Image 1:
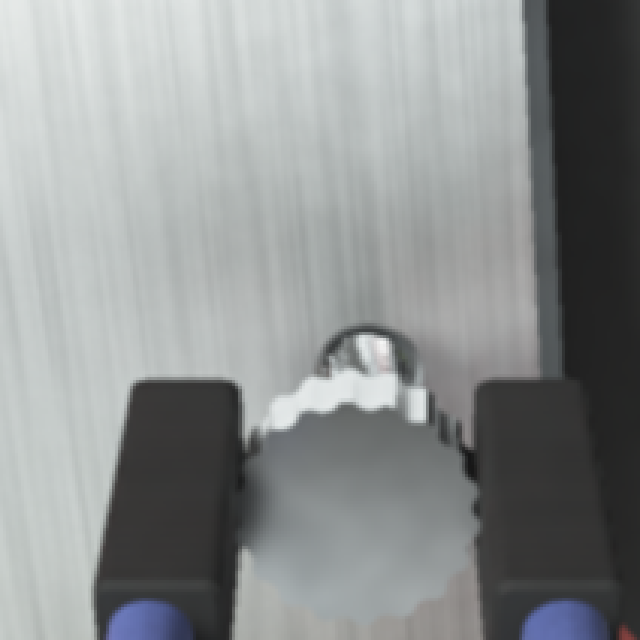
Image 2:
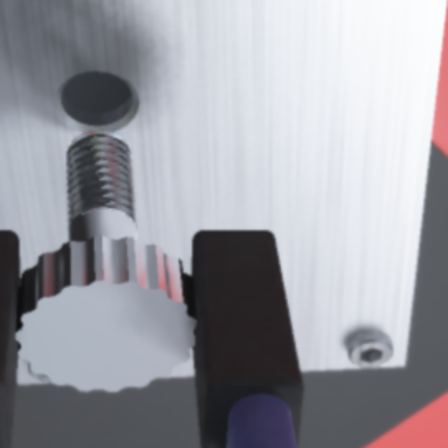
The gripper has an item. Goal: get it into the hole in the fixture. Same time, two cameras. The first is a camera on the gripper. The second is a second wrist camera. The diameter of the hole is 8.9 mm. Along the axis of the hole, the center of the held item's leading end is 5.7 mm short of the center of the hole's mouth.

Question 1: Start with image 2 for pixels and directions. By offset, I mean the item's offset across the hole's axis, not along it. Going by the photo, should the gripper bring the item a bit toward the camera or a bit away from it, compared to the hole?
A bit toward the camera, 2.8 mm.

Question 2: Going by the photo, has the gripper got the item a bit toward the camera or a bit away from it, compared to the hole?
A bit away from the camera, 2.8 mm.

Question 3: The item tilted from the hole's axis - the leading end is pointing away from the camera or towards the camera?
Towards

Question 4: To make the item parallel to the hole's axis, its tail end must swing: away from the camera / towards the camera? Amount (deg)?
Towards, 2 degrees

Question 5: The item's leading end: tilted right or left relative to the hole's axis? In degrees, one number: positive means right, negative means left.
-2
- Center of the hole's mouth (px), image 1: (369, 373)
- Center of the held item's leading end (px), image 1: (367, 372)
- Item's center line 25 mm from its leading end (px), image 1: (357, 500)
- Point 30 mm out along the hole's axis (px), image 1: (371, 537)
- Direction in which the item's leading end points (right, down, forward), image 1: [0.04, -0.29, 0.96]
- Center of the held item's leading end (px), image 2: (98, 151)
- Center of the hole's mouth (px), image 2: (96, 103)
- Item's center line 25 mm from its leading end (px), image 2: (106, 320)
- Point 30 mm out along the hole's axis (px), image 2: (95, 292)
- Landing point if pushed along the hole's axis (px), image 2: (98, 120)
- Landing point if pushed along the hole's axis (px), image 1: (367, 346)
